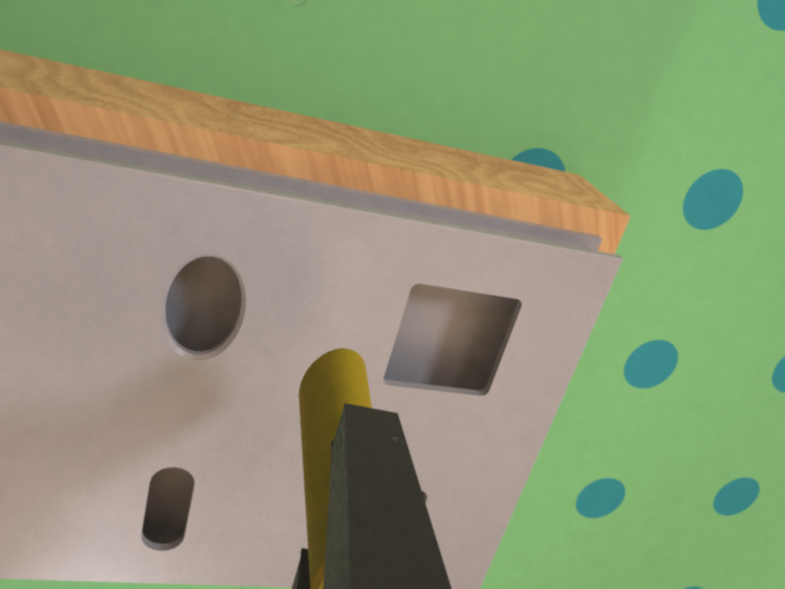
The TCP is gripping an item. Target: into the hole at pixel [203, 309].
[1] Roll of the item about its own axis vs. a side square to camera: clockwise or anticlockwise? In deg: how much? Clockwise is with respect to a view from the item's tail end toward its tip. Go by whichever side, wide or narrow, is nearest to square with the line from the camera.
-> Clockwise, 18 degrees
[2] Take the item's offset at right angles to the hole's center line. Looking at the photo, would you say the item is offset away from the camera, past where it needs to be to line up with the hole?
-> Yes
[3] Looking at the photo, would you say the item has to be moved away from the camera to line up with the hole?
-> No
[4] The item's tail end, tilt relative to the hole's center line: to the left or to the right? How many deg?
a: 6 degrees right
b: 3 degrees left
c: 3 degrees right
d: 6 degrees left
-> b
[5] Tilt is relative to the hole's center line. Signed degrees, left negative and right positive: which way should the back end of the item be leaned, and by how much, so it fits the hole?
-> +3°
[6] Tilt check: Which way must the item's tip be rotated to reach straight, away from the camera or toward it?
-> The tip must be rotated 13° away from the camera.
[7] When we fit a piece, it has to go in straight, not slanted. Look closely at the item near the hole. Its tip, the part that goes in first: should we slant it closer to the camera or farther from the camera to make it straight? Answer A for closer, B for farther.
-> B
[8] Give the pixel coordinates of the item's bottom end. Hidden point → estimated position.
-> (331, 381)
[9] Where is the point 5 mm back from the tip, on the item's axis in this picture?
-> (334, 403)
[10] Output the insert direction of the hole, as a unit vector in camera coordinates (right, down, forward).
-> [-0.19, -0.47, 0.86]
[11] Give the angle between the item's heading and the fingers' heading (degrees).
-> 16 degrees
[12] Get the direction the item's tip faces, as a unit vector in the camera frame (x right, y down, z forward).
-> [-0.14, -0.66, 0.74]
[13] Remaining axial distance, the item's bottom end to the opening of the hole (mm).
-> 19 mm
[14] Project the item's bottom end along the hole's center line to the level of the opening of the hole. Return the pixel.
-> (320, 327)
